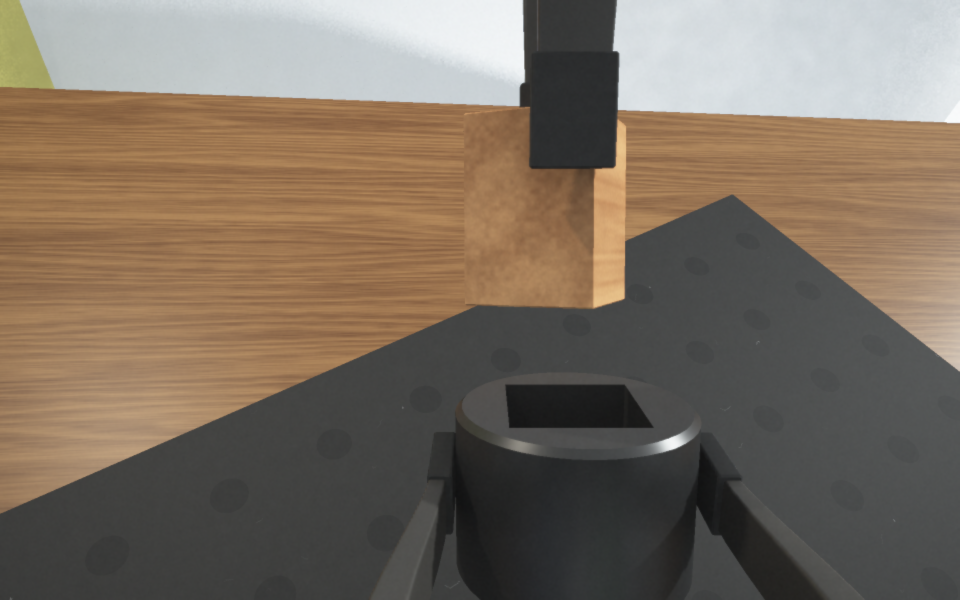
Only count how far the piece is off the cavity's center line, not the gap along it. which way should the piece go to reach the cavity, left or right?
right
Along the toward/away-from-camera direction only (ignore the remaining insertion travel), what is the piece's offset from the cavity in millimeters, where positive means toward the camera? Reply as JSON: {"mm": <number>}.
{"mm": 15.6}
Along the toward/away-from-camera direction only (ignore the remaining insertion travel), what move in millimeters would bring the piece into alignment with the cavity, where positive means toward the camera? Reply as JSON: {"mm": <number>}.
{"mm": -15.6}
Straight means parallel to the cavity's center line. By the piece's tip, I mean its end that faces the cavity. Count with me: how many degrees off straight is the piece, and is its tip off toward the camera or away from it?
6 degrees, toward the camera.
